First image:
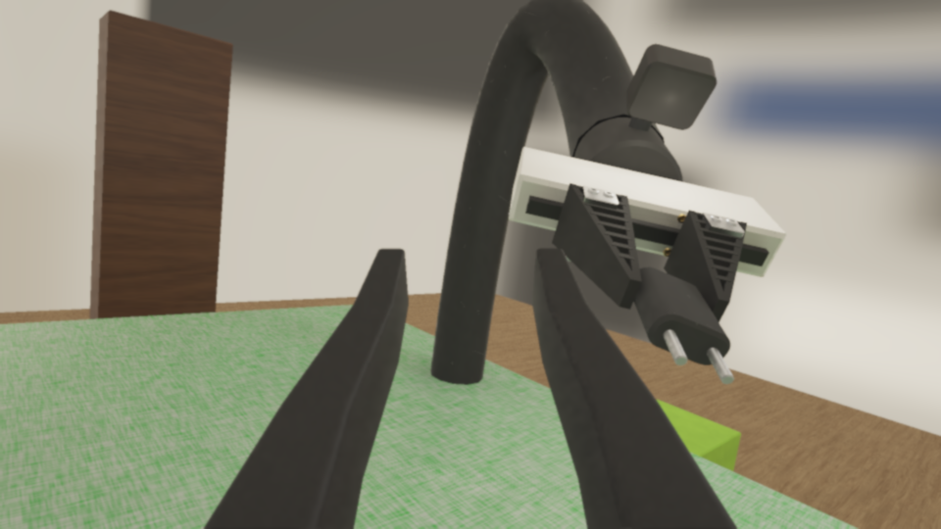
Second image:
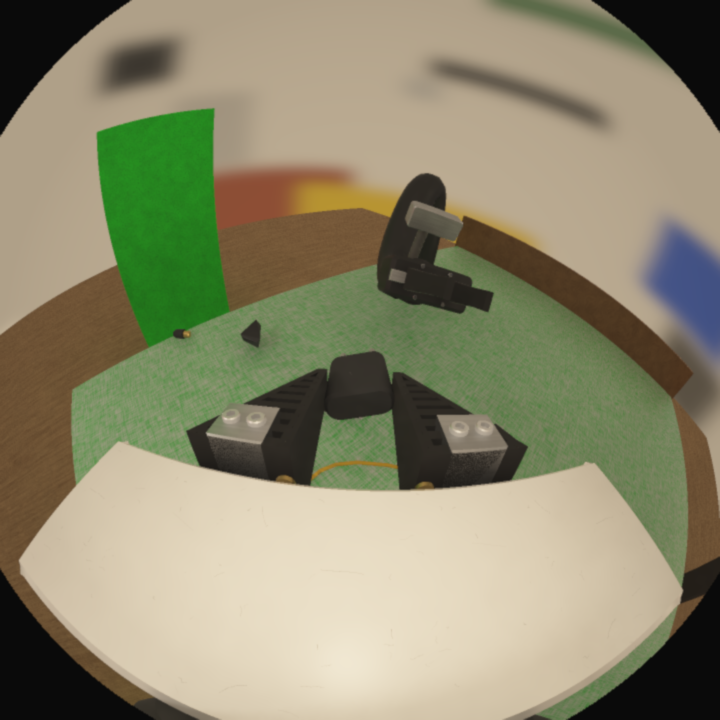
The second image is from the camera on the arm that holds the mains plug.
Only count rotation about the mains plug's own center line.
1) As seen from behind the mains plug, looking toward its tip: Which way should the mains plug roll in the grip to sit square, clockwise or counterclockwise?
clockwise
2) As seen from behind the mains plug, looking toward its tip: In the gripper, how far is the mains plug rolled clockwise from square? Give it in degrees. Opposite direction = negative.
-12
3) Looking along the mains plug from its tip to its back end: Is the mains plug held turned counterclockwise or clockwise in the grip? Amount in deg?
12° clockwise
